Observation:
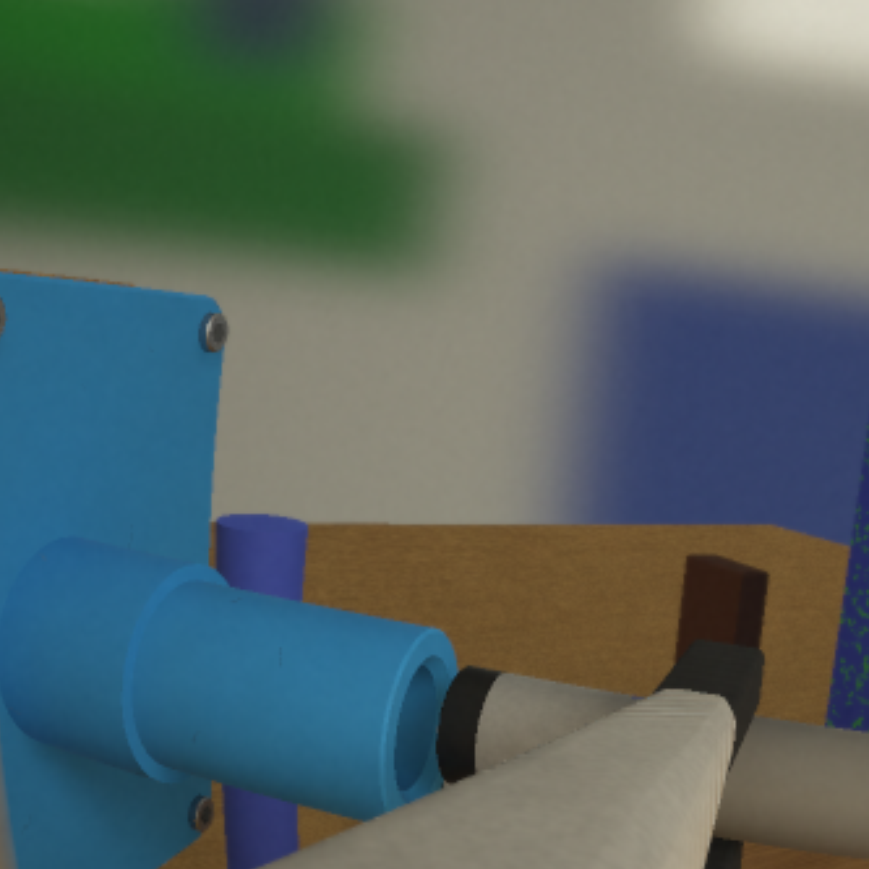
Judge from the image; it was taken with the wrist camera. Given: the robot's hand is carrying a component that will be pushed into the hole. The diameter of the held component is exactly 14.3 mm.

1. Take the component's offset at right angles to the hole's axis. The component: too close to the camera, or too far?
Too far
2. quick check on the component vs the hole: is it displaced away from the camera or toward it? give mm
away from the camera, 3.1 mm
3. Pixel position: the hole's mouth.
(424, 730)
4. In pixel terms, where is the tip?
(458, 724)
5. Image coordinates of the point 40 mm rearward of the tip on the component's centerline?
(793, 785)
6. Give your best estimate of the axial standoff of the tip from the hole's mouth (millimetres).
3.0 mm
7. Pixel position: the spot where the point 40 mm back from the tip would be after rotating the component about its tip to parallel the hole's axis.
(794, 781)
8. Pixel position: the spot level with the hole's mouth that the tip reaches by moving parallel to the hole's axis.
(435, 719)
